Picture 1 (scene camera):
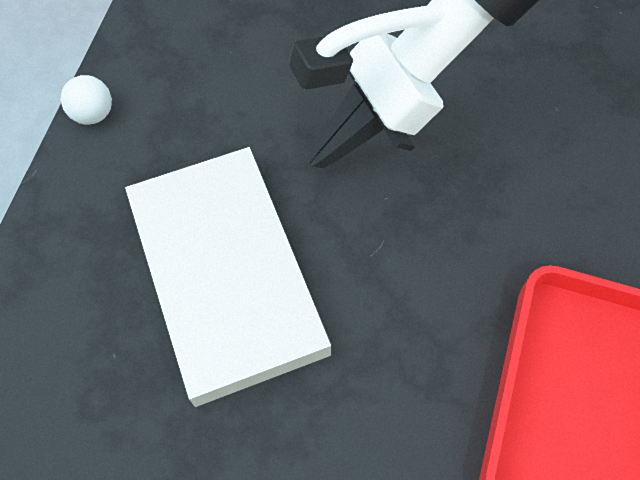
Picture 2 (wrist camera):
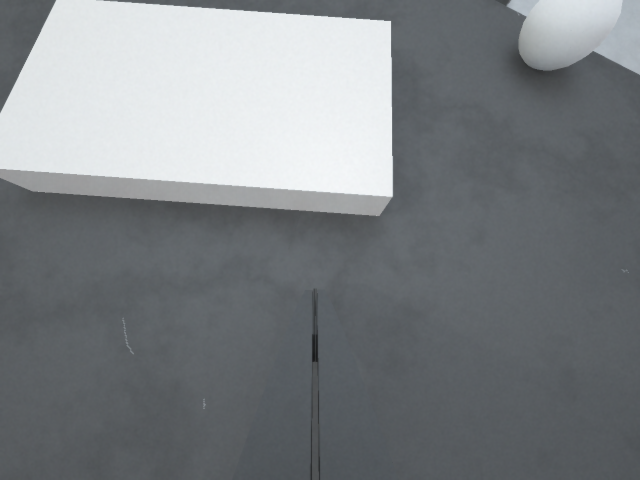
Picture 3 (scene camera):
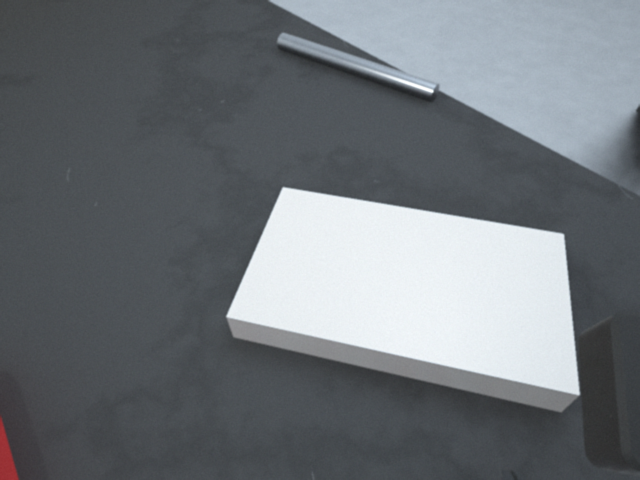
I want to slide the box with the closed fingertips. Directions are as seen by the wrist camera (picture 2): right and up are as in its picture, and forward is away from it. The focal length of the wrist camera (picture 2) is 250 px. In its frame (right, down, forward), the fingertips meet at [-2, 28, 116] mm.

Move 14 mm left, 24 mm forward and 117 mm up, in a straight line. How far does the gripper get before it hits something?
About 48 mm

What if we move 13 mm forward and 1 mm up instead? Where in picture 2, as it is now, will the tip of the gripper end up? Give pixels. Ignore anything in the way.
[315, 292]

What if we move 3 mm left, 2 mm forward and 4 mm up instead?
[309, 291]

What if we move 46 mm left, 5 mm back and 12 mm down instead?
[210, 330]

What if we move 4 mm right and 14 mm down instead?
[324, 330]

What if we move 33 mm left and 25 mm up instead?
[244, 247]
